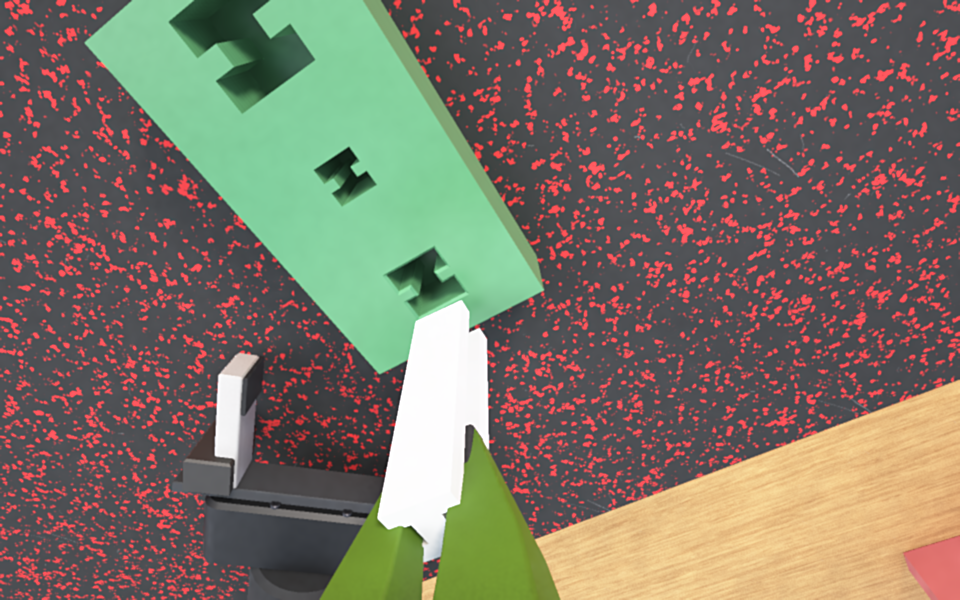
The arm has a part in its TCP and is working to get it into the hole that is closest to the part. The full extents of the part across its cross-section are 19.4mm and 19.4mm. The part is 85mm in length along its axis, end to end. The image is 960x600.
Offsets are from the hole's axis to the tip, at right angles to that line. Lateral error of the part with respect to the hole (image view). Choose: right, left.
Right

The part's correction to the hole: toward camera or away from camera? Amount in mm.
Toward camera, 10.9 mm.

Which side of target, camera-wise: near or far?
Far.

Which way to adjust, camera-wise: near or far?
Near.

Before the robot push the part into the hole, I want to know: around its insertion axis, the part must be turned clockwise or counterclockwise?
Counterclockwise
